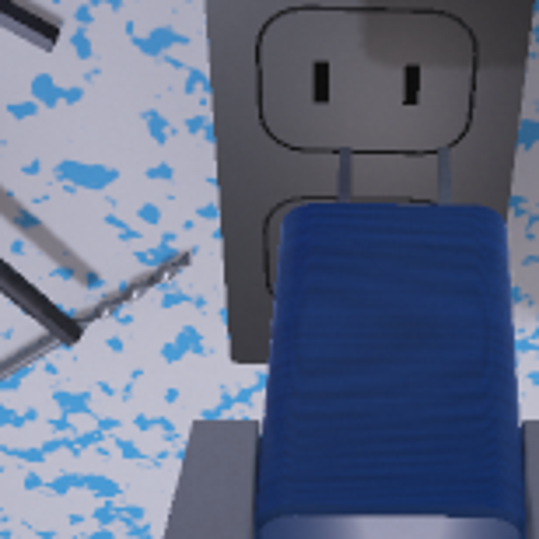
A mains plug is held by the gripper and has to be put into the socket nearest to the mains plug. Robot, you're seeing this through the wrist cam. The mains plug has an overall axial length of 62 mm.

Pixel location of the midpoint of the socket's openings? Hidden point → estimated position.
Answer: (366, 84)
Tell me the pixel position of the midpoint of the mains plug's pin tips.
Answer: (394, 163)
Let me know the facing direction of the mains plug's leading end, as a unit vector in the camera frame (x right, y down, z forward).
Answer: [0.01, -0.75, 0.66]
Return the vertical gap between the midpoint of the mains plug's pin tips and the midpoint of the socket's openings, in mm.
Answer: 17.6
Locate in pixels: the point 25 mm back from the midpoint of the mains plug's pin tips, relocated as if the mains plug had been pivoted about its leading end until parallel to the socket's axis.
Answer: (396, 296)
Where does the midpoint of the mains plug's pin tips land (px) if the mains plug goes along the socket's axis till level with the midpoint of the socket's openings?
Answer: (393, 85)
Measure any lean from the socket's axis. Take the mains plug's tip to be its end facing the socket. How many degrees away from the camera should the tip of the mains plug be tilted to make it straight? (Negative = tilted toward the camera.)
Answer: 3°
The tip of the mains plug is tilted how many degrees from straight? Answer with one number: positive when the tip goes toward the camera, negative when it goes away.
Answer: +3°
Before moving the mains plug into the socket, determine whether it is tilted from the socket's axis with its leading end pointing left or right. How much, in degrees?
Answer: 1° right
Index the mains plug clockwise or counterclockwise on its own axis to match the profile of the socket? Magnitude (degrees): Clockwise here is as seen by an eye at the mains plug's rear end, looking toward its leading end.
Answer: 2° clockwise
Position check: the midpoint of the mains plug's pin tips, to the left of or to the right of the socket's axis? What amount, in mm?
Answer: 3.8 mm right
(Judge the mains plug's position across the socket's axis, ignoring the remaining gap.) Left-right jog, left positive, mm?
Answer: 3.8 mm
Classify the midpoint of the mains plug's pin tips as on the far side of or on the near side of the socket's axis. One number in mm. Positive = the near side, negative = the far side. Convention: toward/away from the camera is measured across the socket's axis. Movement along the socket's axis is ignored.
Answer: -0.2
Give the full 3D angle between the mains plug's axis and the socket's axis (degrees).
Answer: 3
